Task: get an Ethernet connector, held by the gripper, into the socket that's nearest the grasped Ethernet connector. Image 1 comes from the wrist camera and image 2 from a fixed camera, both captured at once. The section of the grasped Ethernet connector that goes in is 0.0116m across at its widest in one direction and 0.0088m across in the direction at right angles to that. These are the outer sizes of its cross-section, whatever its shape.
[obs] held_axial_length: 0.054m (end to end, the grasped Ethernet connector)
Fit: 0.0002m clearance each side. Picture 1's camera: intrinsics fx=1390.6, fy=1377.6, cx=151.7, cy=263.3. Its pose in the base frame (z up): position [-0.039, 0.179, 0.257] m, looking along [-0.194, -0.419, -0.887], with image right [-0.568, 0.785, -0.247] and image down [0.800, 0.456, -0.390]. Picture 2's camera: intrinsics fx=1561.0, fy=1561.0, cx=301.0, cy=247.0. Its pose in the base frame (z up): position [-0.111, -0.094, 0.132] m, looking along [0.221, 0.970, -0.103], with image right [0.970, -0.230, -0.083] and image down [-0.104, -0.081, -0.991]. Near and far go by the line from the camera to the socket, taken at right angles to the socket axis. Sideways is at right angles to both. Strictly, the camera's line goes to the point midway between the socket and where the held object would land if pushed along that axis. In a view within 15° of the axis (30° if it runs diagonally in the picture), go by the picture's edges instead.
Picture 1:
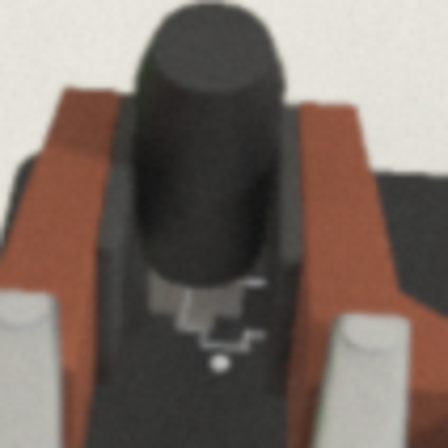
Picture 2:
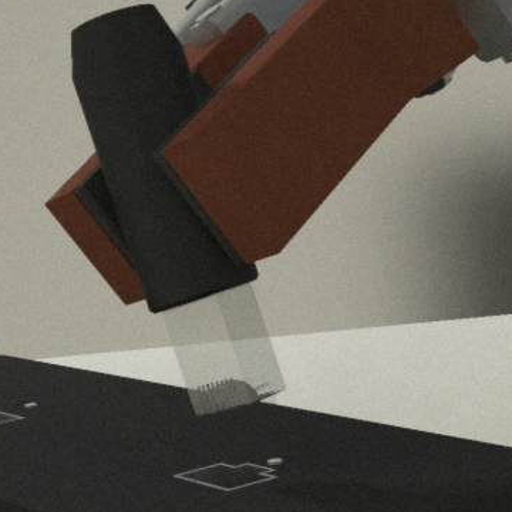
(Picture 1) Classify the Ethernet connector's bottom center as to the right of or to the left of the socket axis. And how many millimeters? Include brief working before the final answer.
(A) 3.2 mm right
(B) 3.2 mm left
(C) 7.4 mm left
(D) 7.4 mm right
Bottom at (196, 293), socket at (230, 306)
Gap along the axis ≈ 9.8 mm
Pushed straight in, it lands at (211, 319)
Its miss has a component of 22.8 px to the left
Scale that way ≈ 7.21 px/mm
Offset = 22.8 / 7.21 = 3.2 mm
So: B

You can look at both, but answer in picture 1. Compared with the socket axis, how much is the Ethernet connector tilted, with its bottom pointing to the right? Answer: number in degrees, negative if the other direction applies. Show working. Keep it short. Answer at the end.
Bottom at (196, 293)
50 mm back along its center line: (211, 69)
If it were straight, that would be at (87, 109)
The difference has a component of 127.7 px to the right
At about 9.96 px/mm, that's 127.7 / 9.96 = 12.8 mm
Its tail end leans asin(12.8 / 50) = 15° that way, so its bottom points to the left
So: -15

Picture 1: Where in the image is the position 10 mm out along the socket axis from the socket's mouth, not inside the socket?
(215, 278)

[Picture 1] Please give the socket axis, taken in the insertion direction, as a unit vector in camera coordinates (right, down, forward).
[0.25, 0.39, 0.89]

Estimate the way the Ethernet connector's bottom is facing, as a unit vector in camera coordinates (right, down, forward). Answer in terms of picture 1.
[0.00, 0.47, 0.88]

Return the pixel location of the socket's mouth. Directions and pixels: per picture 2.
(224, 476)

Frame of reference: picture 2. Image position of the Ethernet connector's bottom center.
(241, 403)

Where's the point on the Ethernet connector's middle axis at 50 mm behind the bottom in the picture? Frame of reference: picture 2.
(122, 48)

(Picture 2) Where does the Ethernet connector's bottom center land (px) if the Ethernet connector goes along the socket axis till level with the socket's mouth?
(247, 475)
